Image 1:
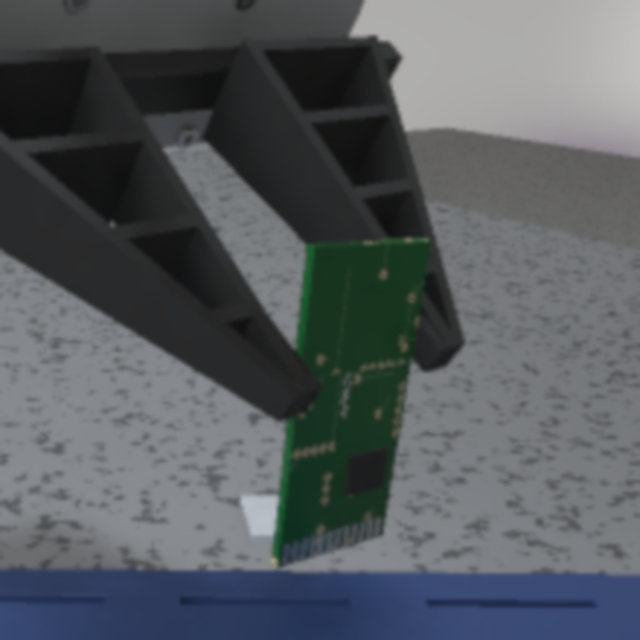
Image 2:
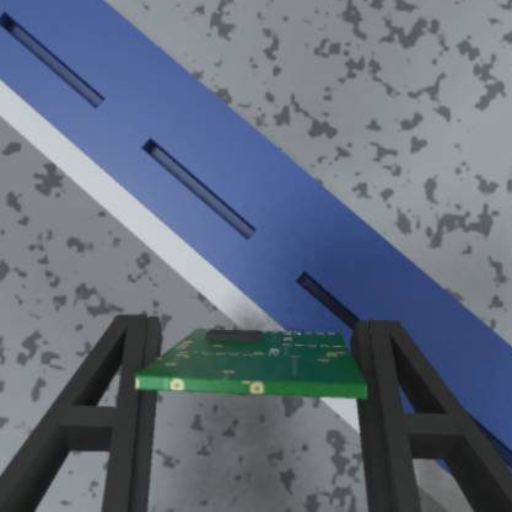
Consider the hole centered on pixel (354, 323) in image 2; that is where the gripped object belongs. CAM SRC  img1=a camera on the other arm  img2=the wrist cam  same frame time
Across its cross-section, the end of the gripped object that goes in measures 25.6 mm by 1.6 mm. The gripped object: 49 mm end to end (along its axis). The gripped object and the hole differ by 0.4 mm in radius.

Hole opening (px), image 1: [266, 600]
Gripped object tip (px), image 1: [329, 550]
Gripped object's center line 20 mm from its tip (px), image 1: [345, 433]
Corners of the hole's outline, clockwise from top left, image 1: [182, 595], [350, 597], [352, 605], [182, 603]
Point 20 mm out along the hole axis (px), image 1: [273, 484]
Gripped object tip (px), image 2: [268, 334]
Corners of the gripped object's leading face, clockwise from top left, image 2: [197, 328], [340, 332], [340, 341], [197, 336]
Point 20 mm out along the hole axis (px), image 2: [378, 332]
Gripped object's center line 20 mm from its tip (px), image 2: [262, 350]
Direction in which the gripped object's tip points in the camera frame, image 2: [0.11, 0.09, 0.99]
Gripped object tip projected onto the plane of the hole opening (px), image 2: [267, 333]
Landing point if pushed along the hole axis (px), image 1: [327, 563]
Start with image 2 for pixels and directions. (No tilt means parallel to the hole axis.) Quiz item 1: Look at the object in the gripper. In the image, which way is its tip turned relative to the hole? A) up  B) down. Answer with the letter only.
A
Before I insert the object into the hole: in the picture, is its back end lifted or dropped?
Dropped
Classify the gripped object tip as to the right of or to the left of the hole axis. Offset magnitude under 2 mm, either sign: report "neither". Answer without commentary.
Left
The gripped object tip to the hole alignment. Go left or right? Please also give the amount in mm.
16.1 mm right
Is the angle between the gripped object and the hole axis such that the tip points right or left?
Right
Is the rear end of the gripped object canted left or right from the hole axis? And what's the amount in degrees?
6.1 deg left
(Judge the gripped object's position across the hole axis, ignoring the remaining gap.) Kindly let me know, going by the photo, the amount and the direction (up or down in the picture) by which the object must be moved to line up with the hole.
Up, 1.8 mm
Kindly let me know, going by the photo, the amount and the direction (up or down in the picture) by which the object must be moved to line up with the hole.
Up, 1.8 mm
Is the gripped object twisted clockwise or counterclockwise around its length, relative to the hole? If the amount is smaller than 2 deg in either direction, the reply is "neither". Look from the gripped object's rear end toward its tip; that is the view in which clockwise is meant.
Counterclockwise
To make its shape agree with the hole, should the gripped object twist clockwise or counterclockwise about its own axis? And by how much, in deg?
39.8 deg clockwise
